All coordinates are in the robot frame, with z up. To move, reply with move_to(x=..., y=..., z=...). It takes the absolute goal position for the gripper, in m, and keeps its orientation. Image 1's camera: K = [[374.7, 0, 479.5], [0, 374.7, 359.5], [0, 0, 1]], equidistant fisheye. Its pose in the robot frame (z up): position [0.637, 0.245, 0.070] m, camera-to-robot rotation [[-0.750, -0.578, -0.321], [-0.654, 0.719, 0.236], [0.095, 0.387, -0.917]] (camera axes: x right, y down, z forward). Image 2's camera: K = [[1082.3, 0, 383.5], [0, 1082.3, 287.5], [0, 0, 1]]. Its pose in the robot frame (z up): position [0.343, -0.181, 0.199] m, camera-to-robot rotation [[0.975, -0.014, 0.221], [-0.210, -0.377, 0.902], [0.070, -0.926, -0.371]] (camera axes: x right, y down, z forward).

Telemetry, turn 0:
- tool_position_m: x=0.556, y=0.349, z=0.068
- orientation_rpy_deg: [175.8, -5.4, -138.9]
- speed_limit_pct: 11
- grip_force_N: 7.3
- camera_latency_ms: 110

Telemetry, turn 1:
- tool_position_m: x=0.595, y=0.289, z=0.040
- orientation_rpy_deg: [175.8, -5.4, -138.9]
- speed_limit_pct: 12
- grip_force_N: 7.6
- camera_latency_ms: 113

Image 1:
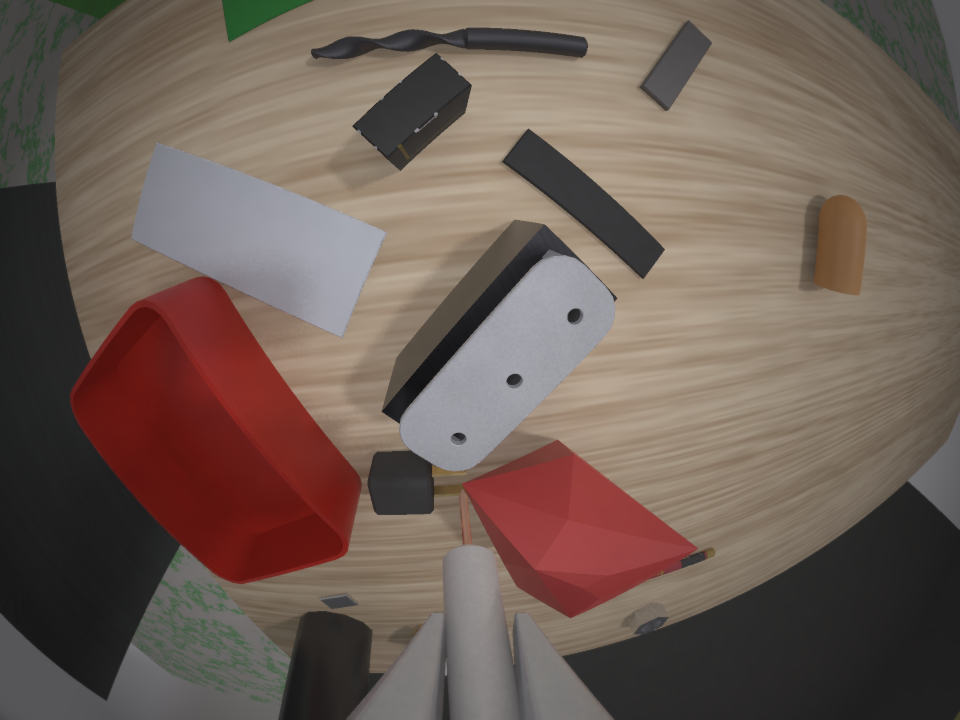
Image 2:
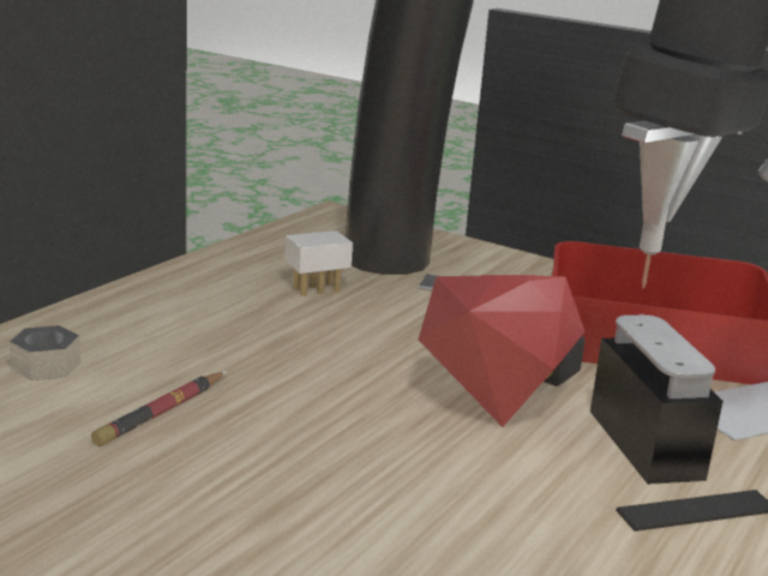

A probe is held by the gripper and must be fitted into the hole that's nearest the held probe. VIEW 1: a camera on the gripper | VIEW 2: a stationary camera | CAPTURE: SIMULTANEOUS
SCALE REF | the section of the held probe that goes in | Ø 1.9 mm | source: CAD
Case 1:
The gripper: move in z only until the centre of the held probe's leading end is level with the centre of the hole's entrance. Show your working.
Now at x=0.595, y=0.289, z=0.040
Move by x=0.000, y=0.000, z=-0.020
x: 0.595 + 0.000 = 0.595
y: 0.289 + 0.000 = 0.289
z: 0.040 - 0.020 = 0.020
Answer: move_to(x=0.595, y=0.289, z=0.020)
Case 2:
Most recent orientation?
[175.8, -5.4, -138.9]
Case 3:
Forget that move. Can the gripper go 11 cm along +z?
move_to(x=0.595, y=0.289, z=0.150)
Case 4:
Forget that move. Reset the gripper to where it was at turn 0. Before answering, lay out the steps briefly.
Now at x=0.595, y=0.289, z=0.040
Move by x=-0.039, y=0.060, z=0.028
x: 0.595 - 0.039 = 0.556
y: 0.289 + 0.060 = 0.349
z: 0.040 + 0.028 = 0.068
Answer: move_to(x=0.556, y=0.349, z=0.068)
